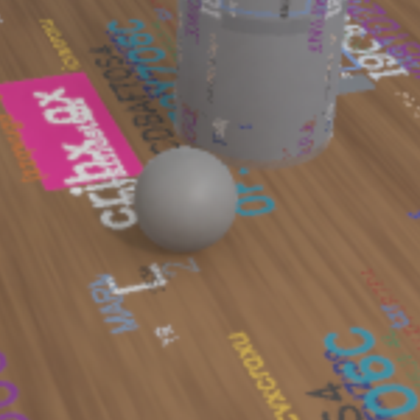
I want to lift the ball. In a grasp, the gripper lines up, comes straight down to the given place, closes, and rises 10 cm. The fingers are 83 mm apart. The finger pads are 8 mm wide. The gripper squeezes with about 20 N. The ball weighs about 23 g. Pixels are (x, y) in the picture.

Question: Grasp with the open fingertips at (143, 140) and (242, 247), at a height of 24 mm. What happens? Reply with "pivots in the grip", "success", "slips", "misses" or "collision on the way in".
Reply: success
